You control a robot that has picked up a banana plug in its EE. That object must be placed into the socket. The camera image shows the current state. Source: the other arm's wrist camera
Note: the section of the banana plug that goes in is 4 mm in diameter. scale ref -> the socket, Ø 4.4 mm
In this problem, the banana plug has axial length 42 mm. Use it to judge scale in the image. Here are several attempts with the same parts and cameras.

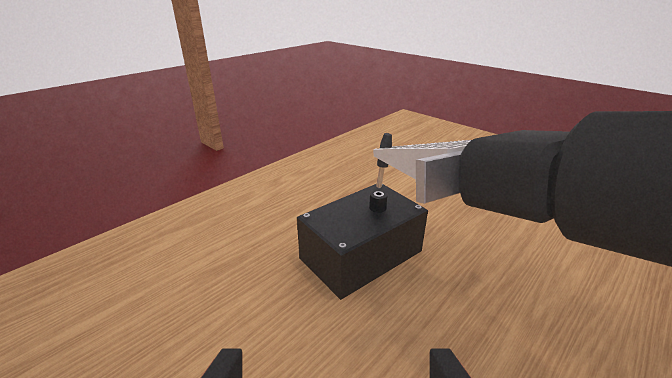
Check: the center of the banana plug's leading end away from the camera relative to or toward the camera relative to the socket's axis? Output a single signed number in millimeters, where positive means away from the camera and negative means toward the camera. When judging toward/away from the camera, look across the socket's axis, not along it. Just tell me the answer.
+2
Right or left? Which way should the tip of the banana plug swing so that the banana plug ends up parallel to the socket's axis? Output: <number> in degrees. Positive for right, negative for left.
+5.1

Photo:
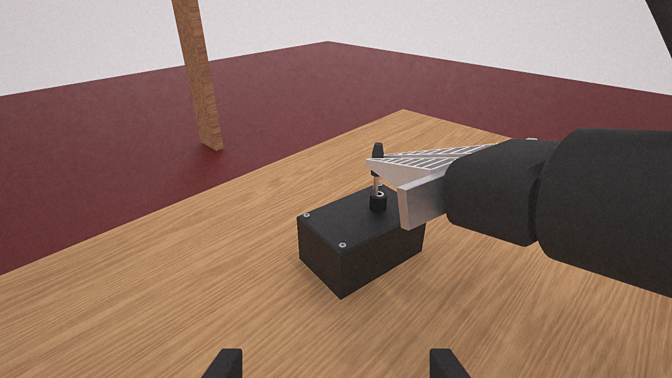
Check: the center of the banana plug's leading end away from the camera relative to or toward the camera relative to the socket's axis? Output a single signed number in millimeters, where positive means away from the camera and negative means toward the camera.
-2
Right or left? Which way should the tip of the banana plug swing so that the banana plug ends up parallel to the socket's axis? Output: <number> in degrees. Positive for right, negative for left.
0.0

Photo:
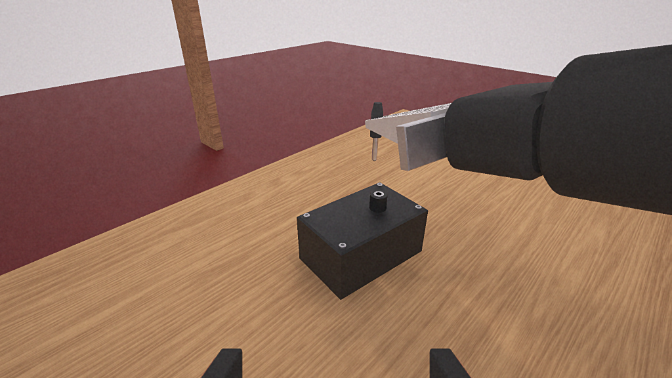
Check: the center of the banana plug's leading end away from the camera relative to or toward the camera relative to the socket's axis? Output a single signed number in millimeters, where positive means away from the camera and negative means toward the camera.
+5
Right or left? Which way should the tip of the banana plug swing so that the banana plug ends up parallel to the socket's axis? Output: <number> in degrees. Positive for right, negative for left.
+0.1

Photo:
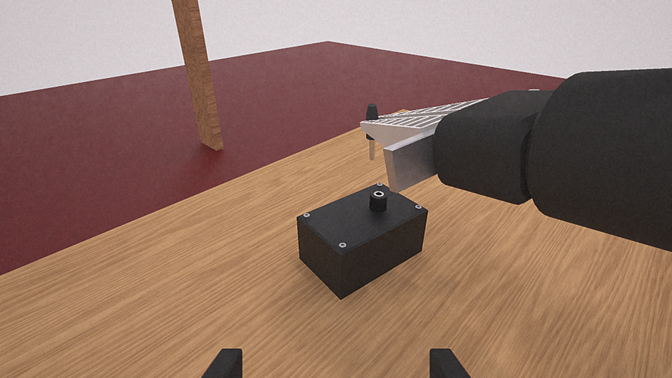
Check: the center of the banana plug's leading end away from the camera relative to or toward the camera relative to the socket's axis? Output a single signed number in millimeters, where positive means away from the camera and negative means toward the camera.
+3
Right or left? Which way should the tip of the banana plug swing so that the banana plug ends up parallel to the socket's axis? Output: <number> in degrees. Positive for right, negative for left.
-2.7

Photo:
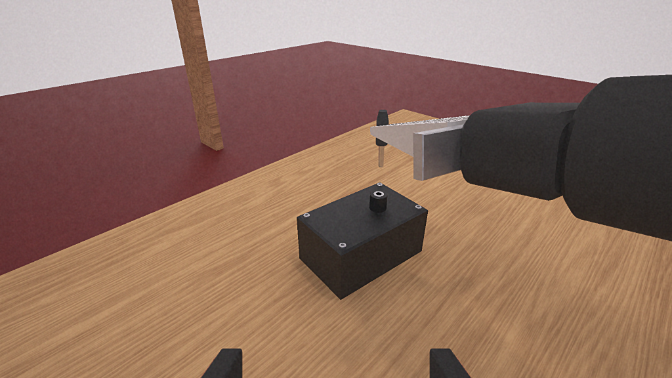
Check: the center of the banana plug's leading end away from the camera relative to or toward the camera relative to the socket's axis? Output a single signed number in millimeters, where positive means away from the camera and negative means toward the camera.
0
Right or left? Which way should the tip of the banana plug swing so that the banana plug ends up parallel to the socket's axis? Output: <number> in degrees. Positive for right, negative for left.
-1.7

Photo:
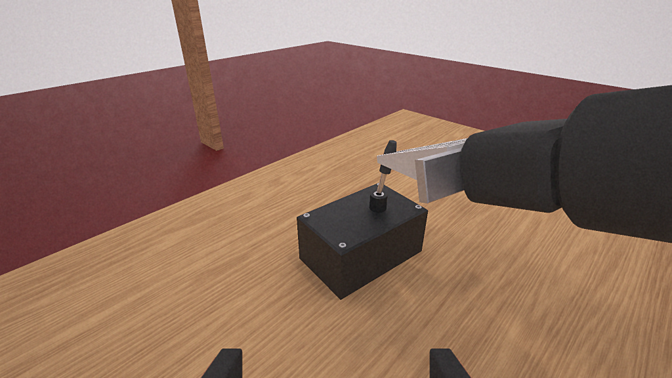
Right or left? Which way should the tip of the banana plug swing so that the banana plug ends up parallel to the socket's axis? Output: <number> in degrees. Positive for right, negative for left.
+9.7

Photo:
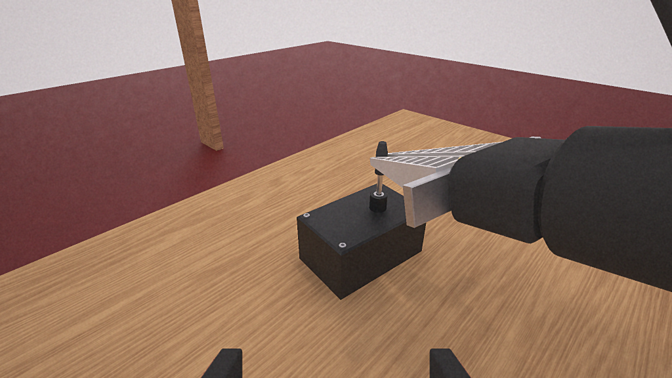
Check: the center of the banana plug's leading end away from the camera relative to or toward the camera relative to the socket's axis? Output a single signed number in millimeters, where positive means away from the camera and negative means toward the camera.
0
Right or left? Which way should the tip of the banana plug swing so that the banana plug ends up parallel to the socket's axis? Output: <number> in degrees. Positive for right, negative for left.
0.0

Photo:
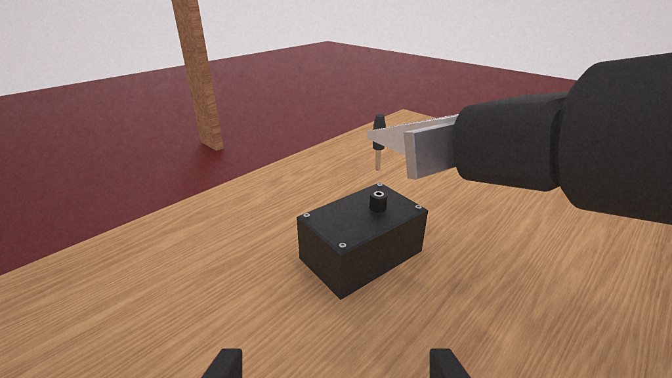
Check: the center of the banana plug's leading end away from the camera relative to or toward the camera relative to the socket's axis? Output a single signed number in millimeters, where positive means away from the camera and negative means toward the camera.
-1
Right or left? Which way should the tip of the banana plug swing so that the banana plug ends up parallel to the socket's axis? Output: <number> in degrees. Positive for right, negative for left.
-1.3
